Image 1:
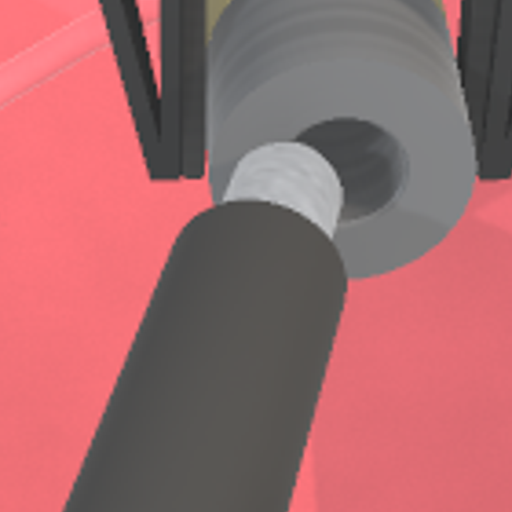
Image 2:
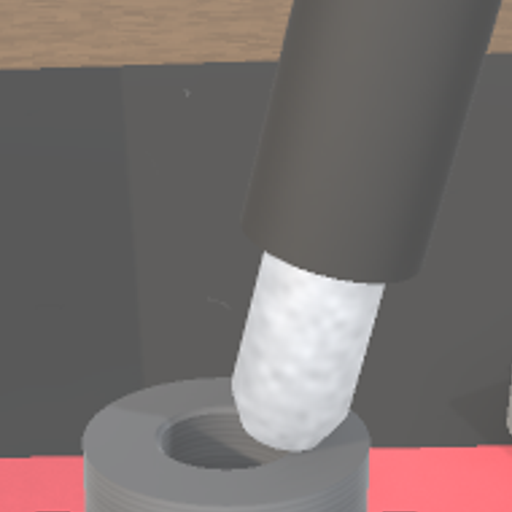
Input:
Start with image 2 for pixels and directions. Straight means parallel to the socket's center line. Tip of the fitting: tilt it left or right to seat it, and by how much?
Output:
Right by 13°
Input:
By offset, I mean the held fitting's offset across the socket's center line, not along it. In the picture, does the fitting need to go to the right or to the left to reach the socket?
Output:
It needs to go to the left.
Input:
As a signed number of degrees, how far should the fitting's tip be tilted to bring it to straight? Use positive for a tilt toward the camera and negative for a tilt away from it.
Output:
+4°
